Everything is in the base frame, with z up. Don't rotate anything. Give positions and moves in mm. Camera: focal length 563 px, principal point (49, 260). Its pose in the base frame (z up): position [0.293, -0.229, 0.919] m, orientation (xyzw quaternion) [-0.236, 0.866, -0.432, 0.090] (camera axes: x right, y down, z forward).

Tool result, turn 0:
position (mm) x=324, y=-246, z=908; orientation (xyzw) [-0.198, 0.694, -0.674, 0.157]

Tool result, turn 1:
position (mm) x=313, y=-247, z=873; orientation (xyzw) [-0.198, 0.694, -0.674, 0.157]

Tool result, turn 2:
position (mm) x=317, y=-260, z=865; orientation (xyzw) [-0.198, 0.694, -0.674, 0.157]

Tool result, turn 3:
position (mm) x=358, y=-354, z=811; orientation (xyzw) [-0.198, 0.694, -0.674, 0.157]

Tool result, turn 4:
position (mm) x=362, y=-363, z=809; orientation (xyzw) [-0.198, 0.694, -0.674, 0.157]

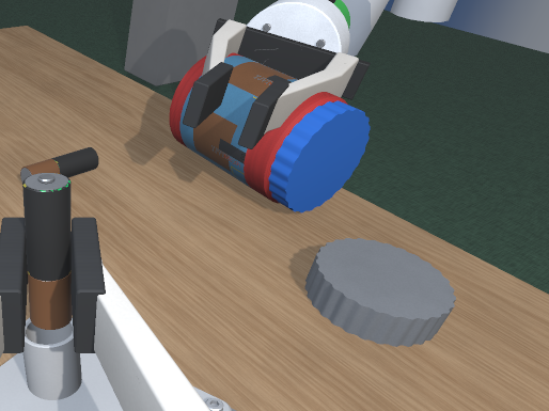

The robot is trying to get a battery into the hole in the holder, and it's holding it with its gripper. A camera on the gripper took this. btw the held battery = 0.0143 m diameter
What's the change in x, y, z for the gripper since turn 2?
x=45, y=-103, z=-56
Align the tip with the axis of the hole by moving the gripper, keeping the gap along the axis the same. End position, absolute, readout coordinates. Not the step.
x=366, y=-367, z=808
